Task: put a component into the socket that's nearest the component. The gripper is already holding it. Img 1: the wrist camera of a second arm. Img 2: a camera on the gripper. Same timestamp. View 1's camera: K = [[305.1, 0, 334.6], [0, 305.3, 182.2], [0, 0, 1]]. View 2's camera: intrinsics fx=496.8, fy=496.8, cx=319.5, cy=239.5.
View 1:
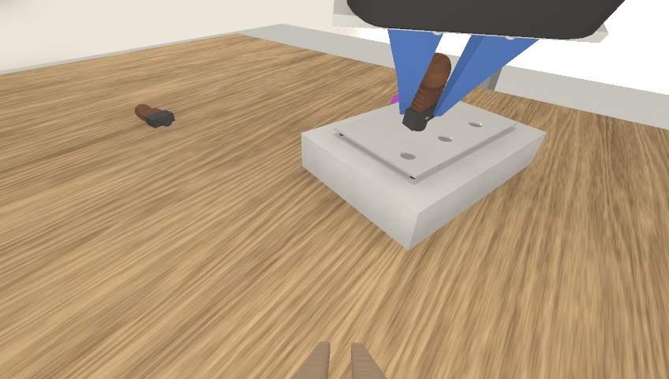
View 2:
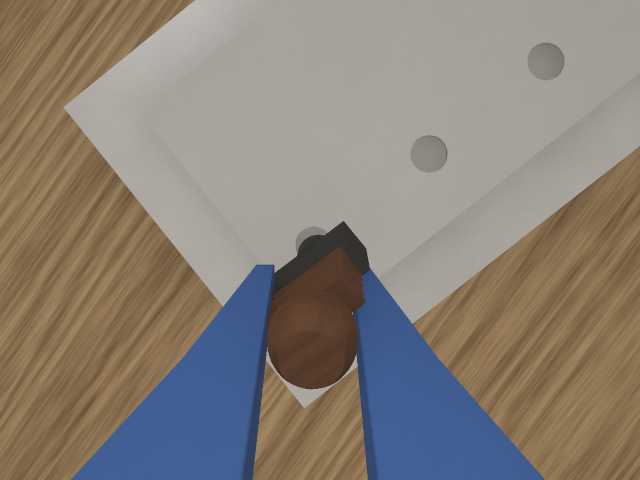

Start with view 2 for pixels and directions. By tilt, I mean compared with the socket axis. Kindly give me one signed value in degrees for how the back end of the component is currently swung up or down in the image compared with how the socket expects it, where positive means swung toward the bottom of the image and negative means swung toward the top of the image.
+18°
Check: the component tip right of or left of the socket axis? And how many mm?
Right, 1.9 mm
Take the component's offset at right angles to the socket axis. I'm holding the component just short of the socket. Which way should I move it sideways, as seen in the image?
Left.
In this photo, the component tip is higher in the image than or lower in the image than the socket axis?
Lower
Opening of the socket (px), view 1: (408,155)
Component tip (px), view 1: (417,126)
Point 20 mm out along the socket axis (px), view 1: (412,133)
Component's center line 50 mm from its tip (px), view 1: (436,66)
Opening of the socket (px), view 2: (313,245)
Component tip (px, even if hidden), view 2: (318,253)
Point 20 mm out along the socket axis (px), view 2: (312,247)
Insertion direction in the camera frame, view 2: [0.01, -0.03, 1.00]
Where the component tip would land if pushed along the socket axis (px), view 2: (319,249)
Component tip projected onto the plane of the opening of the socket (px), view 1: (410,156)
